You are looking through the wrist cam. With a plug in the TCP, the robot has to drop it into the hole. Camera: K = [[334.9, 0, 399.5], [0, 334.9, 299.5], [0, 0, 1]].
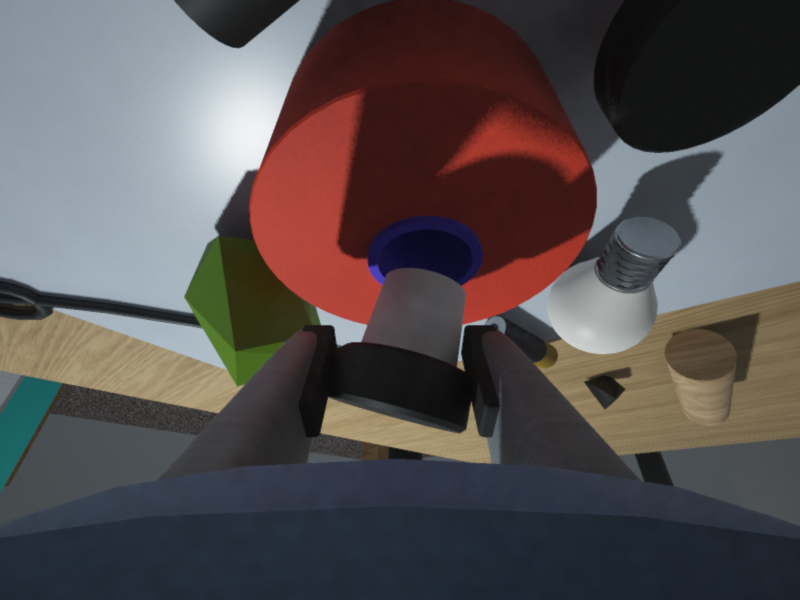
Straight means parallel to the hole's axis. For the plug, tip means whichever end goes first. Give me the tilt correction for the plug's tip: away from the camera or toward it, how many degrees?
Away from the camera, 11°

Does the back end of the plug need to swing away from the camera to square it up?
No

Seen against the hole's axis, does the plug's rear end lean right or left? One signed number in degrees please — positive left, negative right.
15

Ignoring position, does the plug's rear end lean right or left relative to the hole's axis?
left

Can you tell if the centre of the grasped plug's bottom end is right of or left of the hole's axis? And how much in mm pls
left, 0.2 mm

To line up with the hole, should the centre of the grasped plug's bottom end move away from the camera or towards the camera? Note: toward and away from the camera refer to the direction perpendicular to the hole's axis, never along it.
towards

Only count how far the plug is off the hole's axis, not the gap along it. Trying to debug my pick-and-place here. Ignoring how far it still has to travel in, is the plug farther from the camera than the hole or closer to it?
Farther
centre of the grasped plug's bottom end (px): (424, 288)
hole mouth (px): (424, 263)
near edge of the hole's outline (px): (423, 229)
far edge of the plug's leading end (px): (427, 304)
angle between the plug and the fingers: 37°
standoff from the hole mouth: 4.5 mm
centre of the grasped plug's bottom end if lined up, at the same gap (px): (425, 279)
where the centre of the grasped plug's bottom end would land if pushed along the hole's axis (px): (424, 273)
